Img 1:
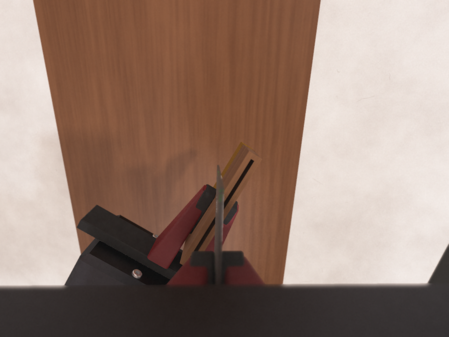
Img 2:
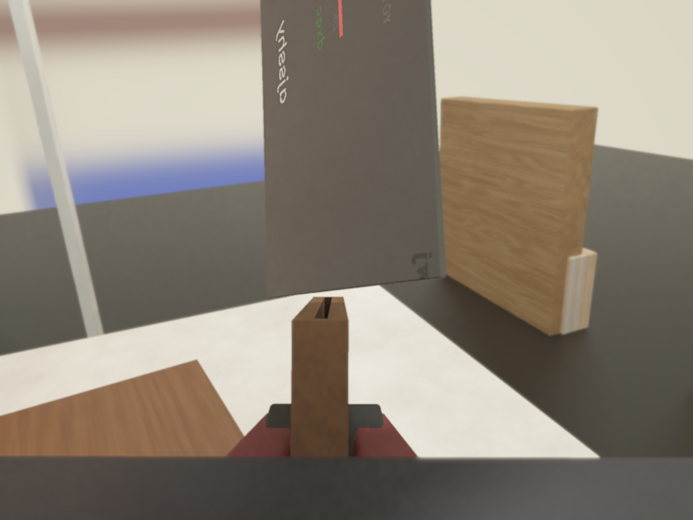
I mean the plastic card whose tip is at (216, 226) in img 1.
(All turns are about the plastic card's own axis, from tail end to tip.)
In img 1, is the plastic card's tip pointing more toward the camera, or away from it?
away

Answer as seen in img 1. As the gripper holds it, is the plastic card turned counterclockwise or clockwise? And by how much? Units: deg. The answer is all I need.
clockwise, 2°
